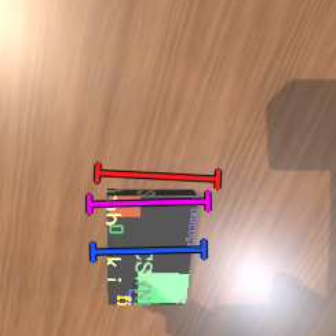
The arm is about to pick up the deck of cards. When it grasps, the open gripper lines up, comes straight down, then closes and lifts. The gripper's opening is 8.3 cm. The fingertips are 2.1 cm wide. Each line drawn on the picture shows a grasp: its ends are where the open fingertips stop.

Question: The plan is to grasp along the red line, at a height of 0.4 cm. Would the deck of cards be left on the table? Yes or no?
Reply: Yes
